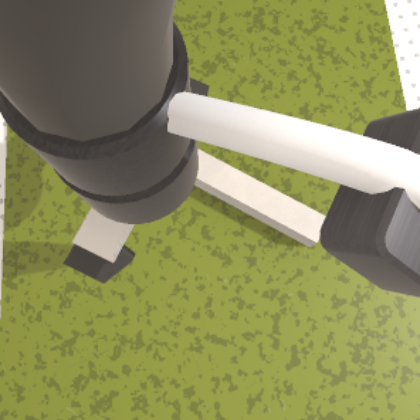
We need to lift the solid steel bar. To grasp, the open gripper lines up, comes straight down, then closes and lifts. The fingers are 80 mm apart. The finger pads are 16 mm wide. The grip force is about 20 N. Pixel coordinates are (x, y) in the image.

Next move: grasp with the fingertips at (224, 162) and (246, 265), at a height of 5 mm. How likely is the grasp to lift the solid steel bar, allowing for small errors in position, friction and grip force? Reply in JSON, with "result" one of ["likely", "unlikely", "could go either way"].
{"result": "could go either way"}
